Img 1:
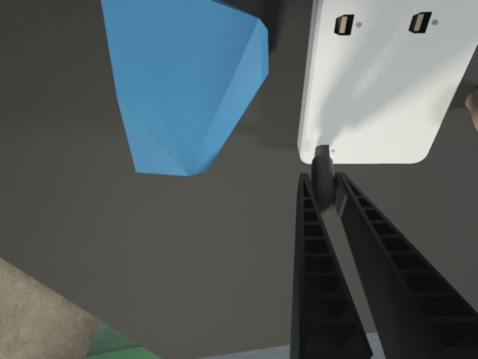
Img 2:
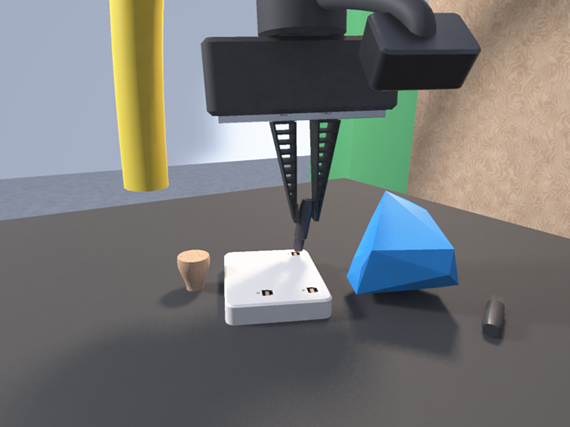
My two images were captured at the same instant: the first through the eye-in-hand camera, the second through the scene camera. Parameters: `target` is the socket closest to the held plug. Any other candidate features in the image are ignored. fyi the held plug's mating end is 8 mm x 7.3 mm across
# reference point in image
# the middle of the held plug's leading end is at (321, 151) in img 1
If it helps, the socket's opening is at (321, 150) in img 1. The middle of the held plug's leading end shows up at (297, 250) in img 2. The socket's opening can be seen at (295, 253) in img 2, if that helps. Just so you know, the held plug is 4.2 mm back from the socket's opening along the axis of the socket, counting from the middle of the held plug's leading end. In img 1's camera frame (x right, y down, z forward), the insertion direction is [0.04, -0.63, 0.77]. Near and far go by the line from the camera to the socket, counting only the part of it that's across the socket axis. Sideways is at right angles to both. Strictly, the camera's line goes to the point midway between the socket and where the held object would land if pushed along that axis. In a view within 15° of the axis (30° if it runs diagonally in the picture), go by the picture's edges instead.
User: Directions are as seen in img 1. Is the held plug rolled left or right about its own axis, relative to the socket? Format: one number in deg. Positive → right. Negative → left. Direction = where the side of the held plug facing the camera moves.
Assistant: 0.6

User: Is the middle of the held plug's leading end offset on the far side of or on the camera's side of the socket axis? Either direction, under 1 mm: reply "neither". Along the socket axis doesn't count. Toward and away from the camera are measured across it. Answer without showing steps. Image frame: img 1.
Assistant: camera's side

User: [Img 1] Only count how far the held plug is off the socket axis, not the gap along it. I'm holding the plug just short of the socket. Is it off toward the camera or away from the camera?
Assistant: It's off toward the camera.

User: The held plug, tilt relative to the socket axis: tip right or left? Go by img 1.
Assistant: right

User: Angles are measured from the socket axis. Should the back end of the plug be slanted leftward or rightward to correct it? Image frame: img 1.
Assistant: It should be slanted rightward.
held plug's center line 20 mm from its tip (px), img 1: (322, 172)
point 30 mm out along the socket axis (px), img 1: (332, 184)
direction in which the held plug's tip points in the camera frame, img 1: [0.20, -0.61, 0.76]
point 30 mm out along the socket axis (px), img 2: (296, 221)
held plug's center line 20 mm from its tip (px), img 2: (302, 228)
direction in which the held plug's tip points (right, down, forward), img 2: [-0.18, 0.94, 0.28]
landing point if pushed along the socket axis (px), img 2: (297, 254)
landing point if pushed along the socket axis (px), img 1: (319, 147)

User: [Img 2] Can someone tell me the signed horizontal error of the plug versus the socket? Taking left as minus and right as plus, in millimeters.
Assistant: +1.7 mm

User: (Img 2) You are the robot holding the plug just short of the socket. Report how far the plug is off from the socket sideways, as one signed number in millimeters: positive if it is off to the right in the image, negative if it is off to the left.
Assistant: +1.7 mm
